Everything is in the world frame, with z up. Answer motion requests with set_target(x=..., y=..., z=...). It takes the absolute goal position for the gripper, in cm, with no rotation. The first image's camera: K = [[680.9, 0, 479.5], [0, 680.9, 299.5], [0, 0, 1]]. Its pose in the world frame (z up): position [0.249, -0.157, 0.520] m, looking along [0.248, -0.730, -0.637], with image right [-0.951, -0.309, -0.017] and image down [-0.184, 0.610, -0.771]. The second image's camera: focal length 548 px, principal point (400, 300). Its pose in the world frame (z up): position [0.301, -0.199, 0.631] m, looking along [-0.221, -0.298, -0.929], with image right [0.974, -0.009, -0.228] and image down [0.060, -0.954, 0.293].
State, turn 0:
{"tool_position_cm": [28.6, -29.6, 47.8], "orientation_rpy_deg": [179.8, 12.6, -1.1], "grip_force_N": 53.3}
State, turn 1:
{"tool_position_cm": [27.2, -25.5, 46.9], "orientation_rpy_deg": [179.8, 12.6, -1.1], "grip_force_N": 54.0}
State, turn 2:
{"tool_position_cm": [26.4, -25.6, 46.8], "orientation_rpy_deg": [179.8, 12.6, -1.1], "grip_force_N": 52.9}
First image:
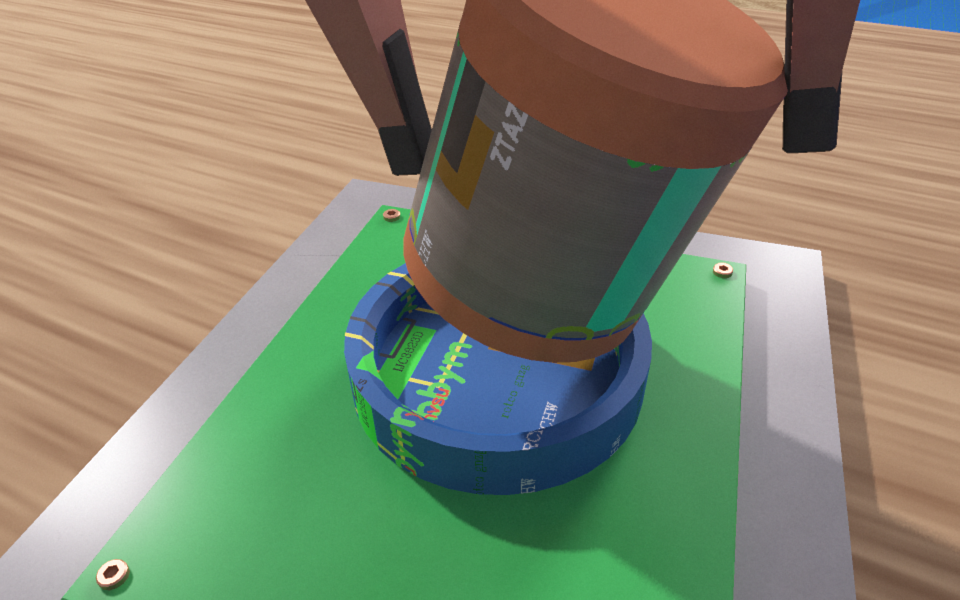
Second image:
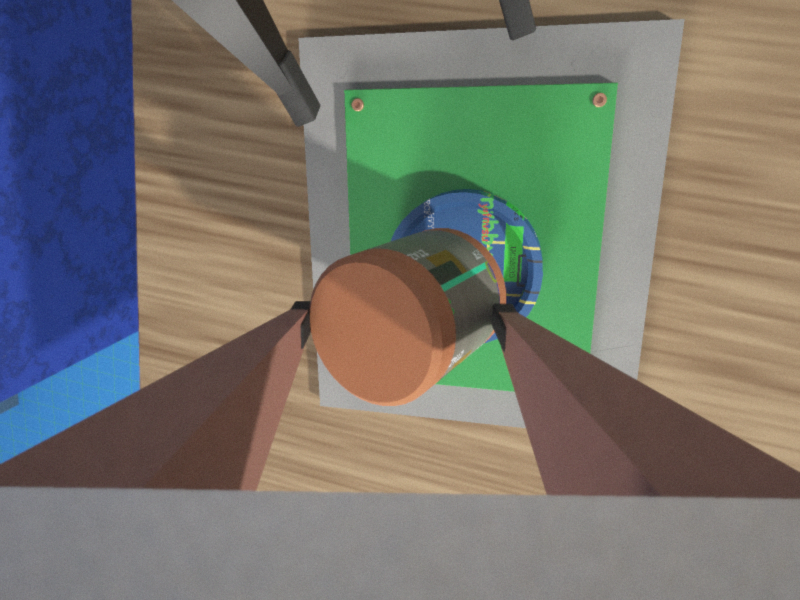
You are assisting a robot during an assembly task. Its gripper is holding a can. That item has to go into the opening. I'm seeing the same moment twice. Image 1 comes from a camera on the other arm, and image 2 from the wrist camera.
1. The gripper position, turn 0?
[28.6, -29.6, 47.8]
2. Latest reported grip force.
52.9 N
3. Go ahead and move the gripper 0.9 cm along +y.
set_target(x=26.4, y=-24.7, z=46.8)
